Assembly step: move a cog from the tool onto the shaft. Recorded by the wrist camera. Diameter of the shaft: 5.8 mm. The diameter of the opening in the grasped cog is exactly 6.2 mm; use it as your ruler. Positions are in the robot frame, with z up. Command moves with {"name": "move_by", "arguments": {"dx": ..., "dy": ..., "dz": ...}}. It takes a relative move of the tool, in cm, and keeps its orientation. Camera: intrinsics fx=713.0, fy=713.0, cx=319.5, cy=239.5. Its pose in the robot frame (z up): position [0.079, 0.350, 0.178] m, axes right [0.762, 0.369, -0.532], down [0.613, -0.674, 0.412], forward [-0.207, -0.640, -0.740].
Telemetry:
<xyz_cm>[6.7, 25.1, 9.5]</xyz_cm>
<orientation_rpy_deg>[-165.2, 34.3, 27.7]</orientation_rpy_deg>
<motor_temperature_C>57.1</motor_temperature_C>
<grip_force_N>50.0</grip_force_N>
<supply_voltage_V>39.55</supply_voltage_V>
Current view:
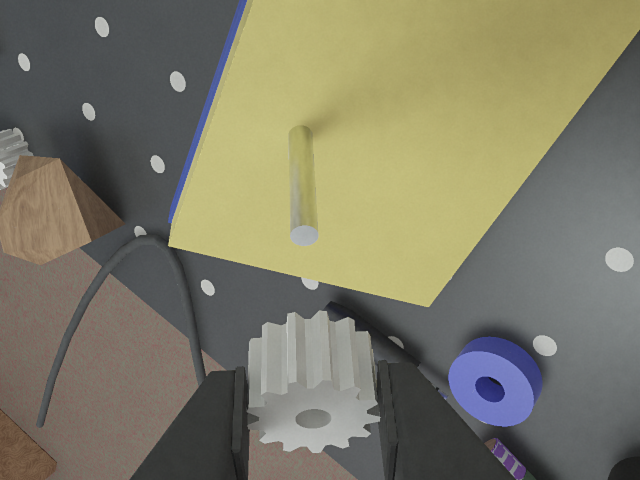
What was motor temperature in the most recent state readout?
57.1 C

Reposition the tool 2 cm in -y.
{"name": "move_by", "arguments": {"dx": 0.0, "dy": -2.0, "dz": 0.0}}

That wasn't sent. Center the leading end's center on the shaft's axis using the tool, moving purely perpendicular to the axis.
{"name": "move_by", "arguments": {"dx": -0.2, "dy": 0.6, "dz": 0.2}}
